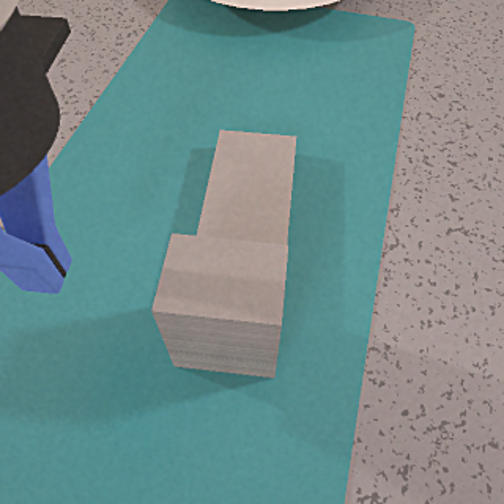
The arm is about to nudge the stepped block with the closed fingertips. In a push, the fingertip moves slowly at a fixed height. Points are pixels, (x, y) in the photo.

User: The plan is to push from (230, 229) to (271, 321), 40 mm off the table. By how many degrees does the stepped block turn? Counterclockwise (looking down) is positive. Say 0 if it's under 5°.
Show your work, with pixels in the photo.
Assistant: In the photo, it goes mostly down.
The center of mass is at (237, 260). Projected to the push's height, it's at (235, 239).
The push's line passes through the center of mass.
Pushing down, through the center of mass, slides it with almost no turn.
Answer: 0
